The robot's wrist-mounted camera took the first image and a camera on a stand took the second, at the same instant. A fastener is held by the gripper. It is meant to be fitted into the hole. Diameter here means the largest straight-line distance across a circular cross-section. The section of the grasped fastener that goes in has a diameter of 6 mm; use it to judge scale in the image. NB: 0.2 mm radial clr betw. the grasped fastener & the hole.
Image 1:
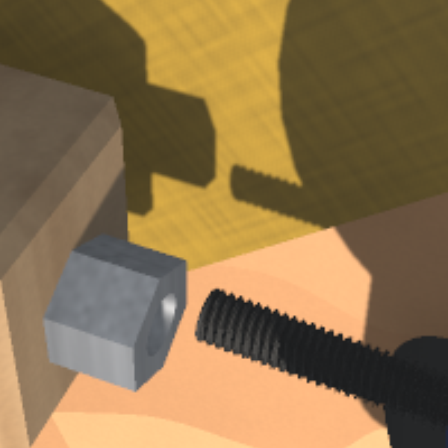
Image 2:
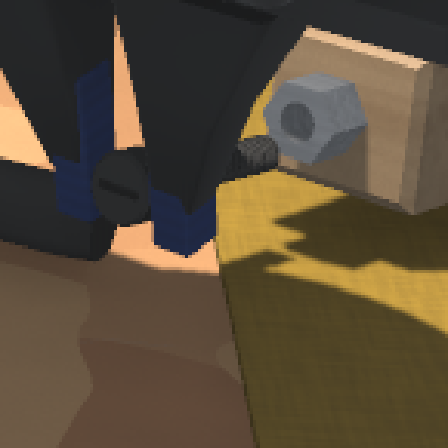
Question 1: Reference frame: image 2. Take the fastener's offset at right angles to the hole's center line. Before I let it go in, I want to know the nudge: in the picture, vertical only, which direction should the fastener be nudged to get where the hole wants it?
Up
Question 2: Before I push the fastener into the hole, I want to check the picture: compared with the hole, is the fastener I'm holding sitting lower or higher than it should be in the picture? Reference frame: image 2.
lower
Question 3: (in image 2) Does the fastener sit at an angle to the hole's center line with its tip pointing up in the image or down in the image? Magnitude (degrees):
2° down
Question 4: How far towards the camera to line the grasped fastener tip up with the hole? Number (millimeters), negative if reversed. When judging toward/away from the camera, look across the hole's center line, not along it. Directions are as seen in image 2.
+6
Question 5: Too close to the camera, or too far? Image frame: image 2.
Too far.
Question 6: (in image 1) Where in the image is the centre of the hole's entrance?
(161, 324)
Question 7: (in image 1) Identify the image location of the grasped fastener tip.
(206, 313)
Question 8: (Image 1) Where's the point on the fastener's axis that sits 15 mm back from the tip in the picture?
(339, 362)
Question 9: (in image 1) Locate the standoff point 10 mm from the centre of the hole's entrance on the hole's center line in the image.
(253, 355)
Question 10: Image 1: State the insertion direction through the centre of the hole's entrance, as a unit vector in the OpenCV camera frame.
[-0.94, -0.25, 0.22]
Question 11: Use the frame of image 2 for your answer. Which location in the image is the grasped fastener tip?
(266, 152)
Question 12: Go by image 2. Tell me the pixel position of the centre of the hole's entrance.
(297, 122)
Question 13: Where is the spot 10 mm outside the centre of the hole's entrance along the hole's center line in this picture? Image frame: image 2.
(260, 133)
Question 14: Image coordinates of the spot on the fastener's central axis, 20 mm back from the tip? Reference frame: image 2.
(186, 172)
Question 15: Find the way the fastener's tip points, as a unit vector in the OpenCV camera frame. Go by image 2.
[0.60, -0.08, 0.79]
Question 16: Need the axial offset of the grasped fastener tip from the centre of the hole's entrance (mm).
2
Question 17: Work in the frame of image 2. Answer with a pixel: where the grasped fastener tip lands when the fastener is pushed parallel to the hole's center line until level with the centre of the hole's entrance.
(275, 150)
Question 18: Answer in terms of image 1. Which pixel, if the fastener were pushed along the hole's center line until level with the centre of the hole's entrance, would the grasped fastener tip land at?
(185, 306)
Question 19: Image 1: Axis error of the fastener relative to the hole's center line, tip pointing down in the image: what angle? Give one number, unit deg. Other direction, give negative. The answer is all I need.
-2
